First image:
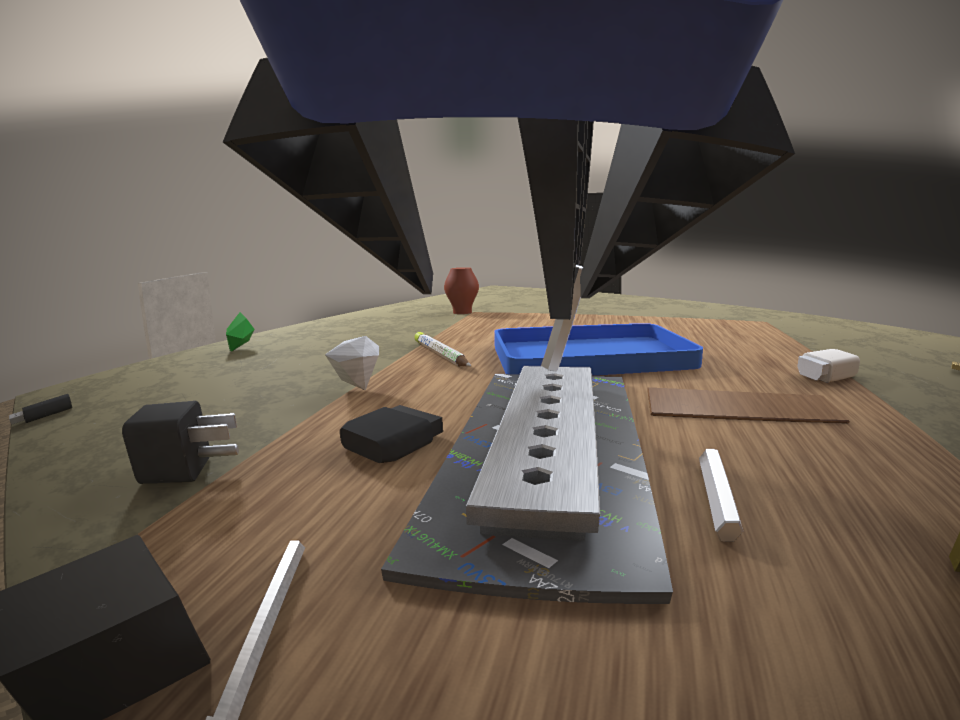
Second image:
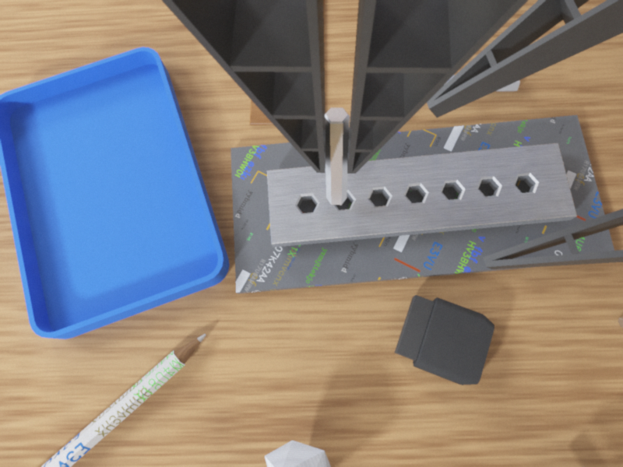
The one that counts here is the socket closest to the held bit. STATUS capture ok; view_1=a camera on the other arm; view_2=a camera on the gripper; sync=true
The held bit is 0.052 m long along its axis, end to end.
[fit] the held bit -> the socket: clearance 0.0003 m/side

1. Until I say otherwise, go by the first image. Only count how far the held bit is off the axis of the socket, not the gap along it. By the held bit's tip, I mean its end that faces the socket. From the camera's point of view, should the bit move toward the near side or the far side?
Toward the near side.
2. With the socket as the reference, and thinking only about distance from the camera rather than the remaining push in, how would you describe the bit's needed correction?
Closer to the camera
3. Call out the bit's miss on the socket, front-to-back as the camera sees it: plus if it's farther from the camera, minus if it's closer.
+3.7 mm
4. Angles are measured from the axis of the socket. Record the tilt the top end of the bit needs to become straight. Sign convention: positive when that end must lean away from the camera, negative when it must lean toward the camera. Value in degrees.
2°
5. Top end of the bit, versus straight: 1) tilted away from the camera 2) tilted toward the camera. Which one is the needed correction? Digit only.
1
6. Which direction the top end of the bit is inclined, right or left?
It is inclined to the right.
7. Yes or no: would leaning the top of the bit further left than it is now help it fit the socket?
yes
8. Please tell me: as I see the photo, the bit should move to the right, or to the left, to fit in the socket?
To the right
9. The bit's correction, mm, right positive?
1.5 mm
